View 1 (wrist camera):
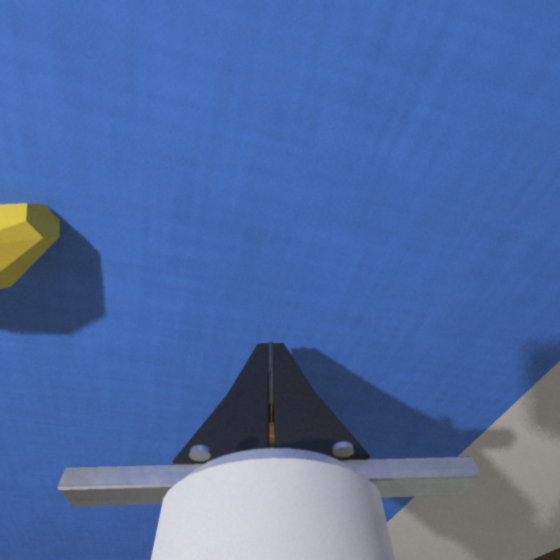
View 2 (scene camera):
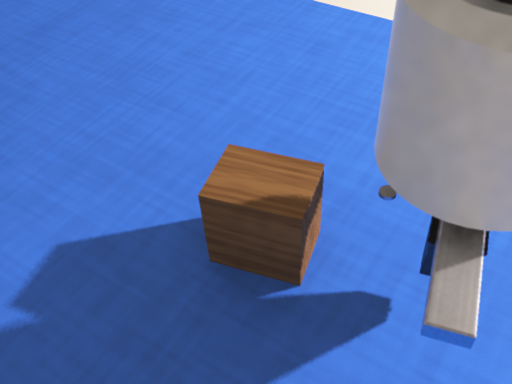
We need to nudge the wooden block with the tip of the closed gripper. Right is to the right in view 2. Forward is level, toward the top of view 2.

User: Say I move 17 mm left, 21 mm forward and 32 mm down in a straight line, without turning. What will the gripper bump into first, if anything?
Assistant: The table
